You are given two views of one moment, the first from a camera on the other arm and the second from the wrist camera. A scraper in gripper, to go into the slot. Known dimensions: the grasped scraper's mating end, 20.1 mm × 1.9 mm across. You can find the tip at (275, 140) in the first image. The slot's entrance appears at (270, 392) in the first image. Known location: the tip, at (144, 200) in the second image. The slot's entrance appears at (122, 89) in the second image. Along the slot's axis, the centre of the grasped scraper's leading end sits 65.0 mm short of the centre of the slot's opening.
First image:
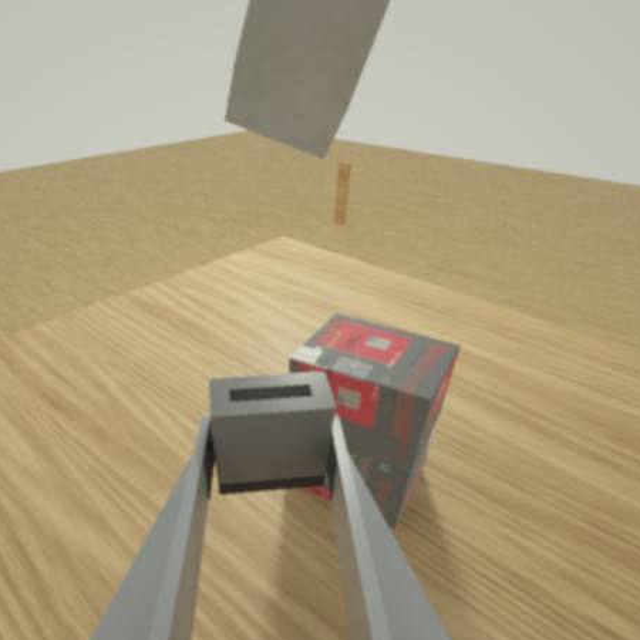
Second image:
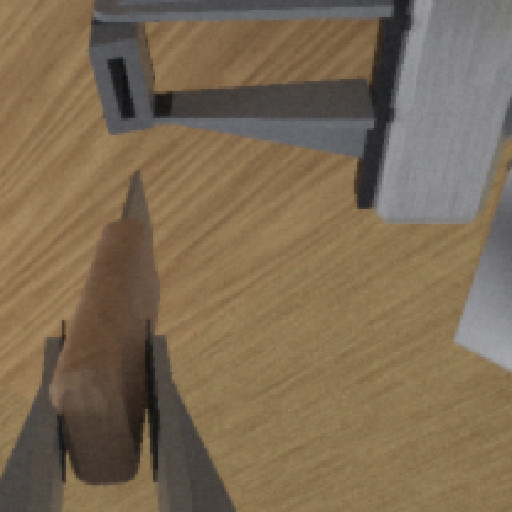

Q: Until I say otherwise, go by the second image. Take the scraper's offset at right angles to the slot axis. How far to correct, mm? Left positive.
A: 8.8 mm
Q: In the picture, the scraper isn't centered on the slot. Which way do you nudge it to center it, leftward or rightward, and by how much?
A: Leftward, 8.8 mm
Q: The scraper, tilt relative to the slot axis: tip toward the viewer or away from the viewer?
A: Away
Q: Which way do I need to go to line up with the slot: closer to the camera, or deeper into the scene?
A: Deeper into the scene.
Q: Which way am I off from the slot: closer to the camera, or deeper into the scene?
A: Closer to the camera.
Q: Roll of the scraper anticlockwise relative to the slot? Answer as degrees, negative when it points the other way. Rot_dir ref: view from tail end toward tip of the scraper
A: +2
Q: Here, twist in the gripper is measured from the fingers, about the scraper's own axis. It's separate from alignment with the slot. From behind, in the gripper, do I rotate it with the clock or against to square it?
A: with
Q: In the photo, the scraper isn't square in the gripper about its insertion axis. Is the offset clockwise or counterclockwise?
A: Counterclockwise
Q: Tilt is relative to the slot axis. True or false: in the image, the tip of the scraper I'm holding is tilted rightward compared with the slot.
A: True
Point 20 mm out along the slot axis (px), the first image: (271, 333)
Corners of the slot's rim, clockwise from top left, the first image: (228, 389), (309, 384), (313, 396), (229, 402)
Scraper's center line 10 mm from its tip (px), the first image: (297, 73)
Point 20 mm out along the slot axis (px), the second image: (120, 120)
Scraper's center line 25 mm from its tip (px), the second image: (138, 229)
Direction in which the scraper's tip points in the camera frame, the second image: [0.12, -0.47, 0.87]
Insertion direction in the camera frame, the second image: [0.05, -0.74, 0.68]
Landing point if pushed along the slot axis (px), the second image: (147, 86)
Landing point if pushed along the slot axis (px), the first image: (271, 413)
